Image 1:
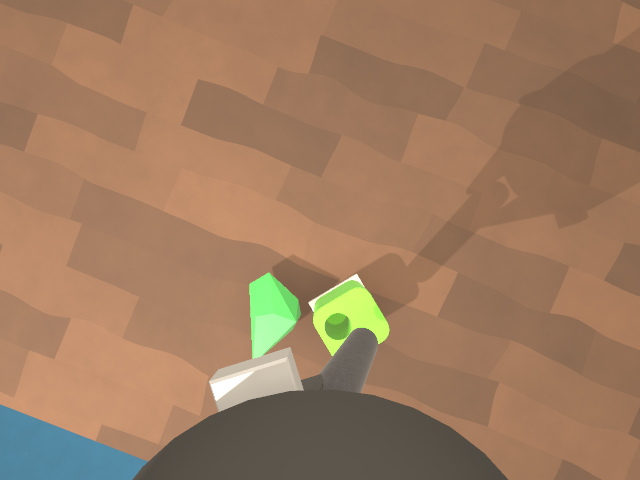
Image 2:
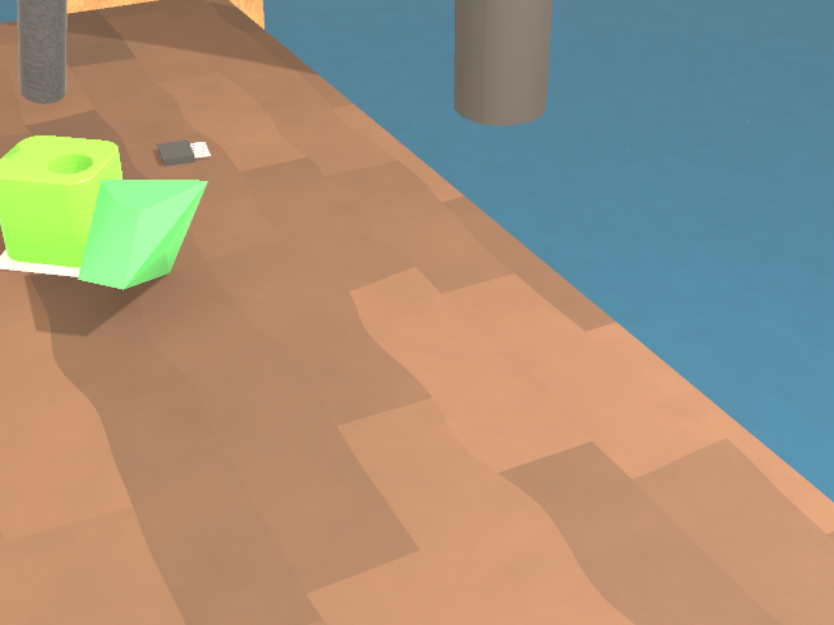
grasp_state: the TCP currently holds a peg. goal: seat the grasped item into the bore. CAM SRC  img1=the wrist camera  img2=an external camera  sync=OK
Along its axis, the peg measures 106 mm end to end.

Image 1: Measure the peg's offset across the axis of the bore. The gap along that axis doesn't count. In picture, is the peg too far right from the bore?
Yes
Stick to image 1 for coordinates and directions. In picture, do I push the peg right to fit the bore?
No
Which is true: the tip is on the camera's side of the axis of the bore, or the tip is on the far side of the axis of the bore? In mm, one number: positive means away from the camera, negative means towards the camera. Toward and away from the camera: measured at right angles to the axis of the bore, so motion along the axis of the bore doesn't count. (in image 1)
6
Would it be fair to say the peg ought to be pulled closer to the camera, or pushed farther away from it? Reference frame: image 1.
pulled
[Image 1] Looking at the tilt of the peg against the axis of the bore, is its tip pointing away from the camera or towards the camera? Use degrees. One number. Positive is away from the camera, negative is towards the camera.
7
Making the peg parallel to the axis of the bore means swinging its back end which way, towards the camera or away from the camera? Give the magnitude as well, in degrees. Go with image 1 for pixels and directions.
away, 7°
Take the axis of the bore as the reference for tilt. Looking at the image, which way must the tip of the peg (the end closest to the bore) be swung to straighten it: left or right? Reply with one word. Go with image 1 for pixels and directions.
left
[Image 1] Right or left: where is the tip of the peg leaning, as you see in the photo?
right
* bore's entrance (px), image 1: (338, 326)
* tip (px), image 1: (362, 342)
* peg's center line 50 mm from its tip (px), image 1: (346, 372)
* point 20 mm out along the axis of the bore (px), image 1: (339, 334)
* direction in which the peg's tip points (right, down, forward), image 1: [0.31, 0.02, 0.95]
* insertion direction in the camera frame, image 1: [0.00, 0.00, 1.00]
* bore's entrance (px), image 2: (70, 164)
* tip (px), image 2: (42, 90)
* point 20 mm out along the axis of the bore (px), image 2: (63, 124)
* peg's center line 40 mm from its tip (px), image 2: (42, 16)
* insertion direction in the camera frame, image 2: [-0.01, 0.84, 0.55]
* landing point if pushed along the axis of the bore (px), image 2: (54, 154)
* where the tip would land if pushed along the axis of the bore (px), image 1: (356, 328)
